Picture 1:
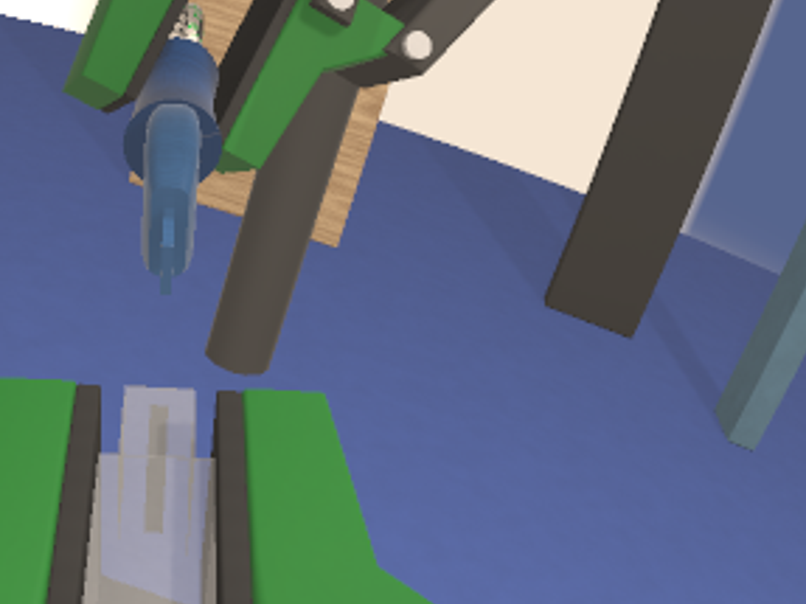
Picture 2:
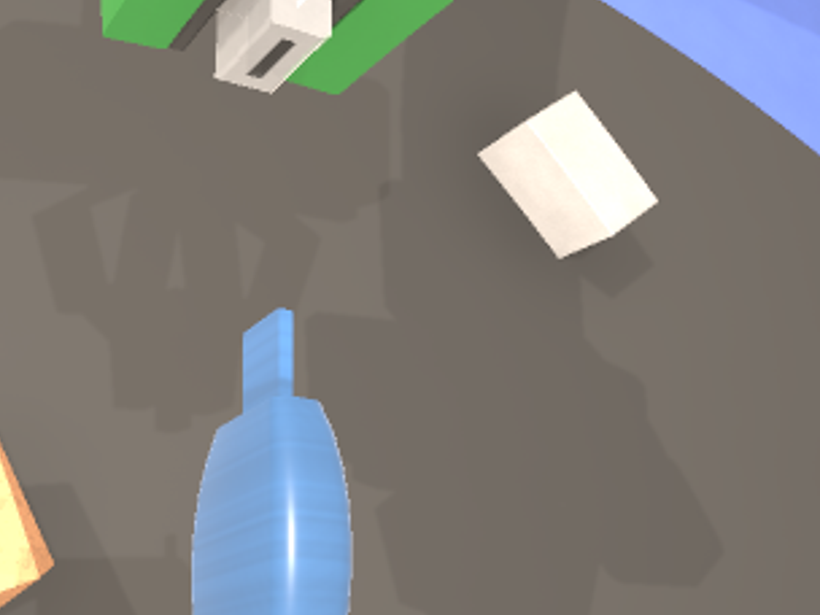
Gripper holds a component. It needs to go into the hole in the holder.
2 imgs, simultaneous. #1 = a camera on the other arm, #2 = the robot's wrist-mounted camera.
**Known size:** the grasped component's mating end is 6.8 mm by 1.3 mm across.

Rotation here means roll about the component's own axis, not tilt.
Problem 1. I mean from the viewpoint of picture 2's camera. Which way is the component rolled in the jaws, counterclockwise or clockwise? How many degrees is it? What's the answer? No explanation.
clockwise, 27 degrees
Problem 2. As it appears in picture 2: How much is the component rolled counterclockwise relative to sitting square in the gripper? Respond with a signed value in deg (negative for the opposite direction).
-27
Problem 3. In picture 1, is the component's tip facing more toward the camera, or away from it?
toward
